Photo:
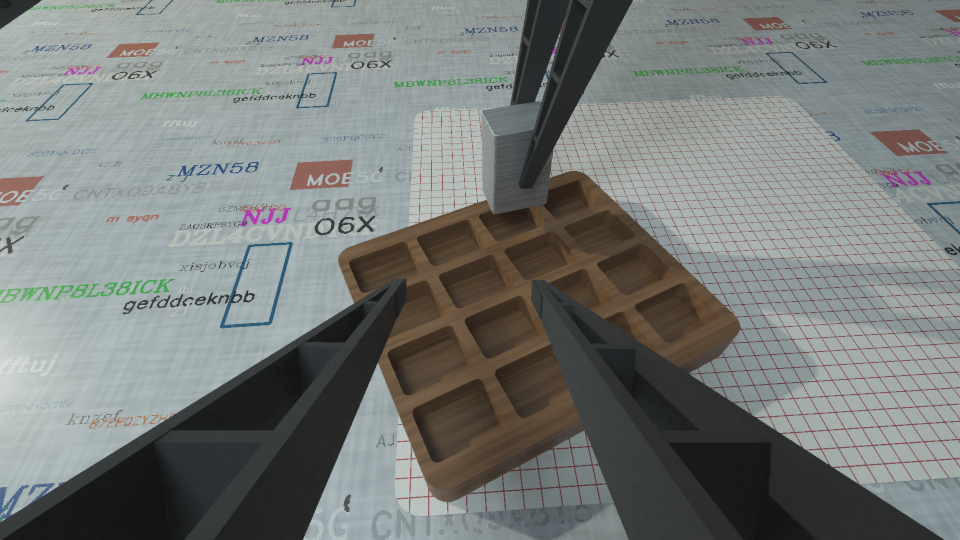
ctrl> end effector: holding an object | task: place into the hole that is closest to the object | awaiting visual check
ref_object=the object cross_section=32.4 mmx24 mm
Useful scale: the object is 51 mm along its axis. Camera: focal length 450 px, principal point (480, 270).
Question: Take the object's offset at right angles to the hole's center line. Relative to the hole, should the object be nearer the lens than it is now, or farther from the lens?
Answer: Nearer
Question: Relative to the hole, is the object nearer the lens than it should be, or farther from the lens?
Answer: Farther
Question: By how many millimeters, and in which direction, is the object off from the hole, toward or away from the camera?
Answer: 1 mm away from the camera
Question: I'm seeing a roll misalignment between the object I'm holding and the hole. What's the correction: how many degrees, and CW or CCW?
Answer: 11.1° CCW
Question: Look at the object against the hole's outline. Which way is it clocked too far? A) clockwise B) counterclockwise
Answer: A
